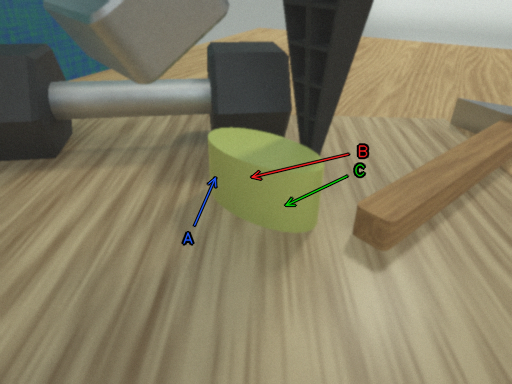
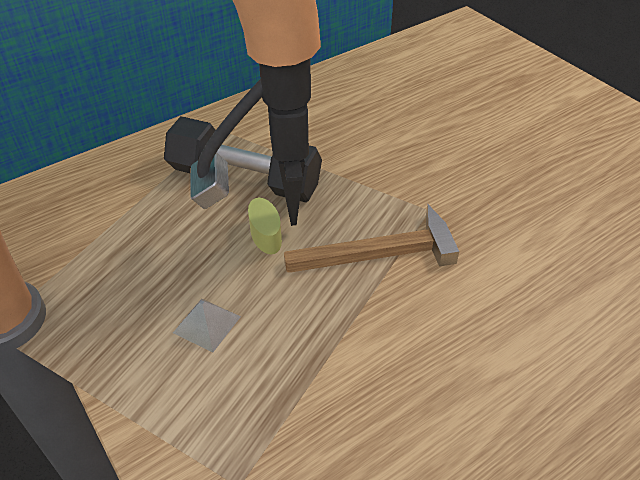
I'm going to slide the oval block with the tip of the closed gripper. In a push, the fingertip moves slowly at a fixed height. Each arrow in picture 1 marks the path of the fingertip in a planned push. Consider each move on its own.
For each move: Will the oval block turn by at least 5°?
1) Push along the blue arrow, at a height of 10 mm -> Yes.
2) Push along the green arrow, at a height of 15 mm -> Yes.
